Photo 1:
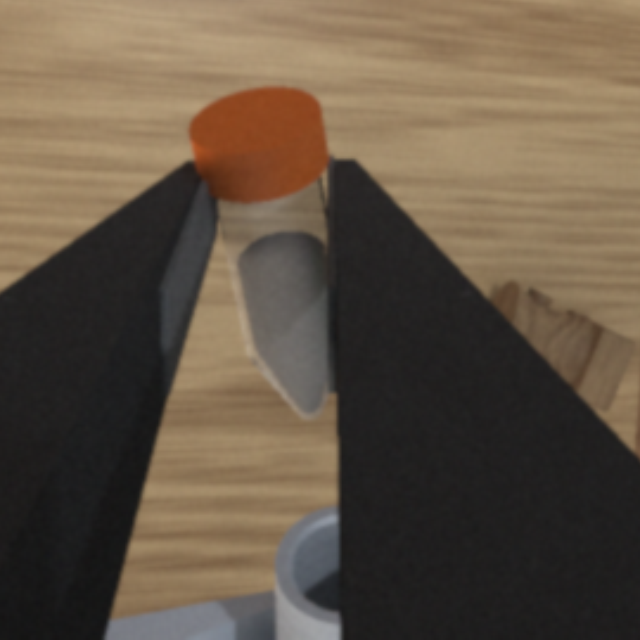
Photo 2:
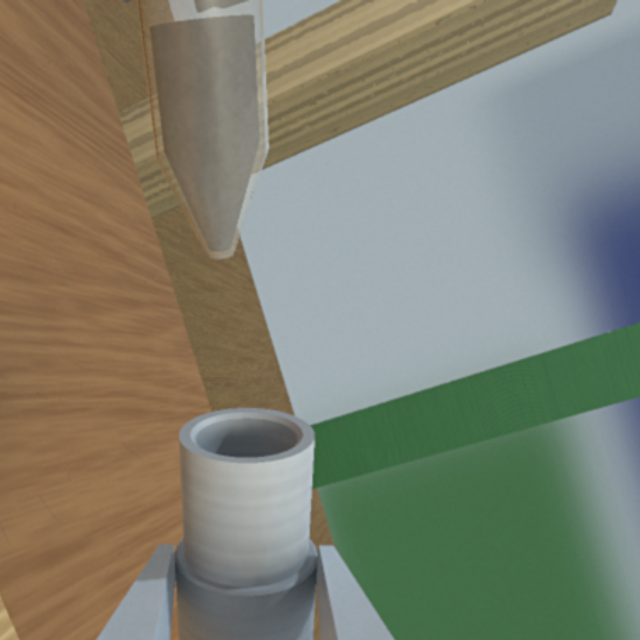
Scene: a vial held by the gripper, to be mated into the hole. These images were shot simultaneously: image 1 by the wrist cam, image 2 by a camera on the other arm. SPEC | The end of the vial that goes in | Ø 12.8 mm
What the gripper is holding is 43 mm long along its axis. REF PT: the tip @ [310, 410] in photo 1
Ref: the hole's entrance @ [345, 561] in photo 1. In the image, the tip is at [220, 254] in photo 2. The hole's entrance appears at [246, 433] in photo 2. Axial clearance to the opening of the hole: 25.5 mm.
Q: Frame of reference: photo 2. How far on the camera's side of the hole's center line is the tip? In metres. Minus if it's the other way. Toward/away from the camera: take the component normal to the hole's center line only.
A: 0.0035
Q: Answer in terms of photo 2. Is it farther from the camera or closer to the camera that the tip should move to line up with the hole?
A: farther
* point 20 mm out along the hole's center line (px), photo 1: [346, 450]
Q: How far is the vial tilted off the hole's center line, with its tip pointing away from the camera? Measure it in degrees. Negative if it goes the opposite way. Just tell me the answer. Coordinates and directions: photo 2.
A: 7
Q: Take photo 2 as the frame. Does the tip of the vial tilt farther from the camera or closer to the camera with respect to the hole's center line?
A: farther
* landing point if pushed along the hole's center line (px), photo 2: [222, 443]
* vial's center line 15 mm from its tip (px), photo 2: [209, 119]
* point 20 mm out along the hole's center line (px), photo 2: [247, 292]
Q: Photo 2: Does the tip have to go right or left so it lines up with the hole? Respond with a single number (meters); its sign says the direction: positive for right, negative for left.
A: 0.0034
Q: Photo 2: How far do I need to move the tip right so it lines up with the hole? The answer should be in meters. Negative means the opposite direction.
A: 0.0034
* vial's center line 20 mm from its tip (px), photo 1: [286, 284]
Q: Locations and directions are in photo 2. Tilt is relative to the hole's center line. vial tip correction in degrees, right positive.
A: -4
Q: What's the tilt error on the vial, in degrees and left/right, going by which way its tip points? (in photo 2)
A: 4° right
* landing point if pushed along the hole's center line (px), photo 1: [312, 553]
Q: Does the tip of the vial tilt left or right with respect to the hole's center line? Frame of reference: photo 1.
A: right
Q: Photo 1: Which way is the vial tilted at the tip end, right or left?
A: Right
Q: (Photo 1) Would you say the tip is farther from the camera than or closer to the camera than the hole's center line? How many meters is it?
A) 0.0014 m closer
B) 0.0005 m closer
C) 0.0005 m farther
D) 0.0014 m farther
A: D
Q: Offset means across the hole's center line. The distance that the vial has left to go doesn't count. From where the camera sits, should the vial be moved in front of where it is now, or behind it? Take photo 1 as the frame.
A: in front
